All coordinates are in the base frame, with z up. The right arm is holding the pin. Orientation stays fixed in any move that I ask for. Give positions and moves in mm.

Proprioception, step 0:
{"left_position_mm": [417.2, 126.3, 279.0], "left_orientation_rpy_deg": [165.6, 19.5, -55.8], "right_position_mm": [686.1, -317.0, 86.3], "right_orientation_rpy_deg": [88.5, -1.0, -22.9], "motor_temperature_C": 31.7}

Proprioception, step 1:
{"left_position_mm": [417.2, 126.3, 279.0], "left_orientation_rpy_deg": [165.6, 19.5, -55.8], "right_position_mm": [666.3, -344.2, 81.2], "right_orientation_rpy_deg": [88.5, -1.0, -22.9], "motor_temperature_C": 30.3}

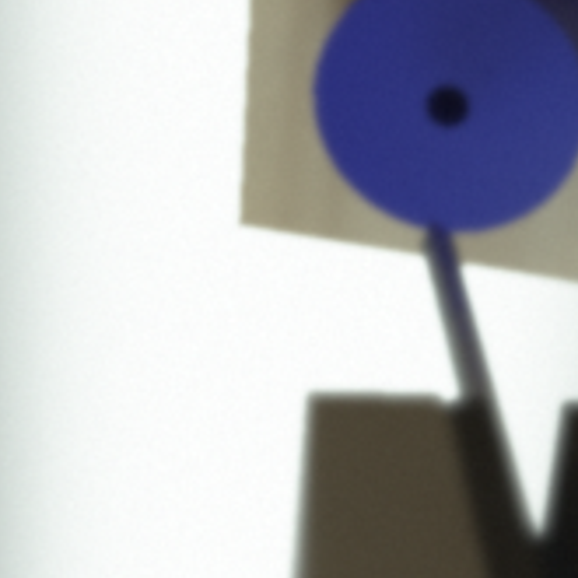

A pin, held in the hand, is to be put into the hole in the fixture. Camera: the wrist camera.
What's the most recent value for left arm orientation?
[165.6, 19.5, -55.8]
